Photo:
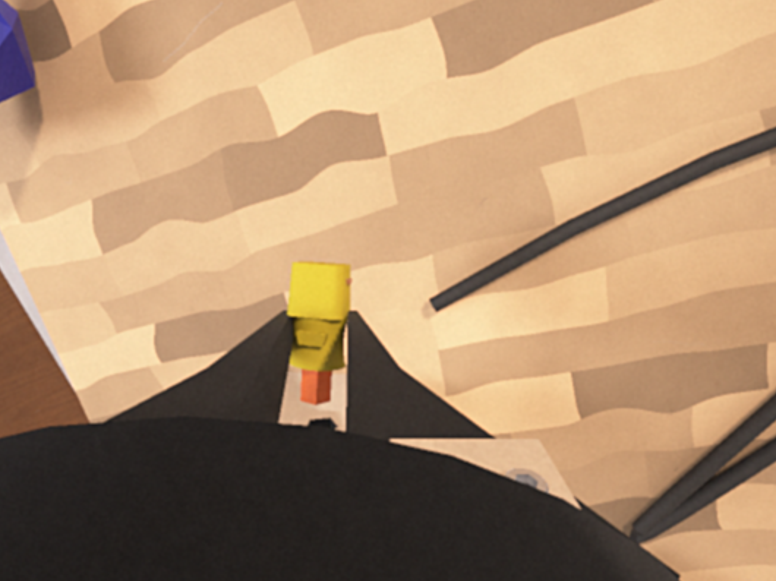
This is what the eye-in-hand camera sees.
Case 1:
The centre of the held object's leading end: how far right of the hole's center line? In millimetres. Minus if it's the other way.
-1.0
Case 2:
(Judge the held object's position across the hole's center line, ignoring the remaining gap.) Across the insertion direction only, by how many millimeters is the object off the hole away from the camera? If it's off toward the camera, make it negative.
+1.5 mm
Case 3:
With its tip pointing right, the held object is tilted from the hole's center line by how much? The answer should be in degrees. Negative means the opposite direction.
-7
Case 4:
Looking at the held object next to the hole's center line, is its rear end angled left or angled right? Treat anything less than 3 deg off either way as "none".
right
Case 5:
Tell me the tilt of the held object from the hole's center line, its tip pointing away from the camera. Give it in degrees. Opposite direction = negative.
-7
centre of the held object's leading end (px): (315, 399)
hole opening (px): (321, 425)
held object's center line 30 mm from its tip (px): (320, 298)
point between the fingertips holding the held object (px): (320, 322)
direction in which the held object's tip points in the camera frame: [-0.06, 0.99, 0.14]
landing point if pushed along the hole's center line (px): (317, 423)
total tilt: 10 deg
